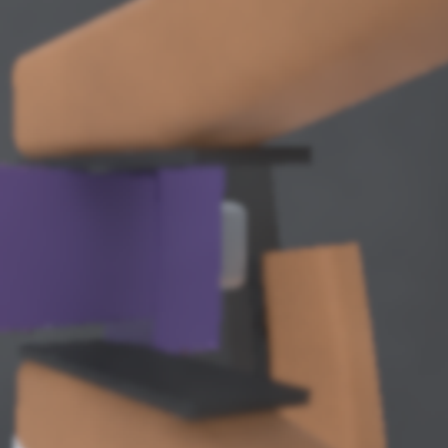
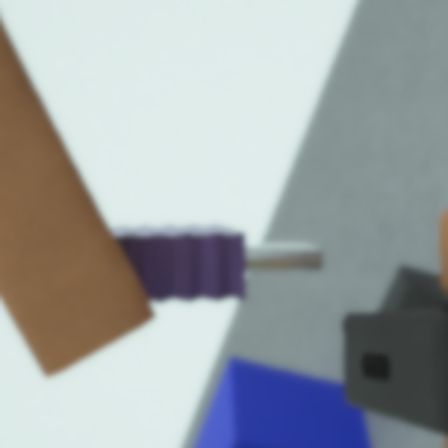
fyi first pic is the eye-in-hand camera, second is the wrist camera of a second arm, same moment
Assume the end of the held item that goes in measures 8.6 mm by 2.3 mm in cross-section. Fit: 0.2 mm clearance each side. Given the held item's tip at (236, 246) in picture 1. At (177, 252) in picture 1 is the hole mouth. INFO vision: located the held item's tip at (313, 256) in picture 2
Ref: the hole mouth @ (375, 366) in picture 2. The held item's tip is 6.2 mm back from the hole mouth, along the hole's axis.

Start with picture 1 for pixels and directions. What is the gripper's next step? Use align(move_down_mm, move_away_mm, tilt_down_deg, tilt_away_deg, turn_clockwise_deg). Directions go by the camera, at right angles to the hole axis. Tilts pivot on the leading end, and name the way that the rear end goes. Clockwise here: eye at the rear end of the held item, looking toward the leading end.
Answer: align(0.0, 11.2, 2, 0, -7)

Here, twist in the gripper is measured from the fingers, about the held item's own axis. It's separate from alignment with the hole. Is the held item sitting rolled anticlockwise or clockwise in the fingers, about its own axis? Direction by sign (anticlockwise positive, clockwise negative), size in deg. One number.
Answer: 0

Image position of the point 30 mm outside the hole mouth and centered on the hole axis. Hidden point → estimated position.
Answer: (11, 267)

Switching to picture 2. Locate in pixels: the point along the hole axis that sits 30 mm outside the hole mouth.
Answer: (74, 378)

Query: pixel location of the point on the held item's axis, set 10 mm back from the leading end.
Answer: (213, 258)

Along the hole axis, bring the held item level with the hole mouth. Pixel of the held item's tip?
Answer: (373, 255)

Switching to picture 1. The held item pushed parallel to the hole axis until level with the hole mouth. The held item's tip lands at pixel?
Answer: (262, 243)
